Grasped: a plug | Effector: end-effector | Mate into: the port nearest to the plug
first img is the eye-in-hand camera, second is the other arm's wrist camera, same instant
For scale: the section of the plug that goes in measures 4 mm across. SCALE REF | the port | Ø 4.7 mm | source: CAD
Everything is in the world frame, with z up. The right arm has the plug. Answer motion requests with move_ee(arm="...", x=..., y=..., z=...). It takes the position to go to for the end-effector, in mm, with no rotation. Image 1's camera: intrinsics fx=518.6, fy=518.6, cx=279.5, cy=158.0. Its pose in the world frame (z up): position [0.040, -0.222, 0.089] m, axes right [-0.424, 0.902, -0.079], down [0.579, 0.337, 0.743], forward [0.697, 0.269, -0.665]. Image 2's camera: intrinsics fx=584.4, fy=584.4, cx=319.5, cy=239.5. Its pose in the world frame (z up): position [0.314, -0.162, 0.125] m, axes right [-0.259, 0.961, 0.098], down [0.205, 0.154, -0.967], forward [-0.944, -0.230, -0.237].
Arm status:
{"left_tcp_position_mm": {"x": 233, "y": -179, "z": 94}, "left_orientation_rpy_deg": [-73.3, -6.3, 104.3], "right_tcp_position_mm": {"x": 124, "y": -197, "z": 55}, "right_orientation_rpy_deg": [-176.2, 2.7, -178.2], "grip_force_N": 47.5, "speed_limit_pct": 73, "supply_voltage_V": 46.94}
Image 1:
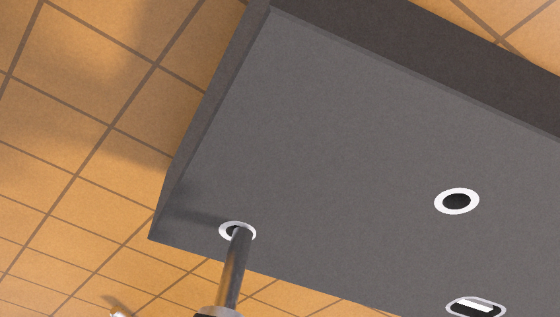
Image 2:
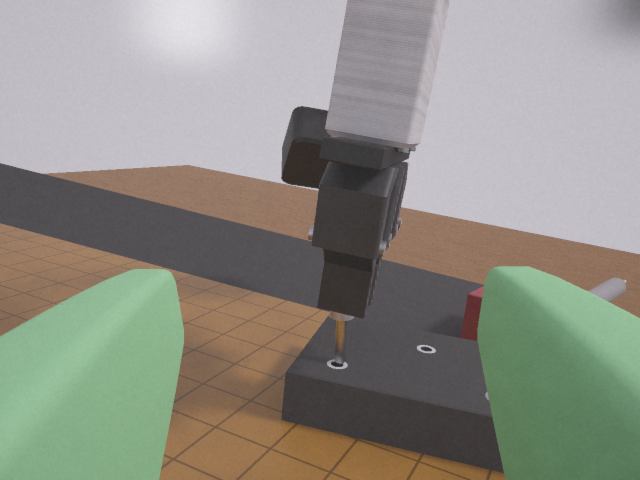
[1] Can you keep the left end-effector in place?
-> move_ee(arm="left", x=233, y=-179, z=94)
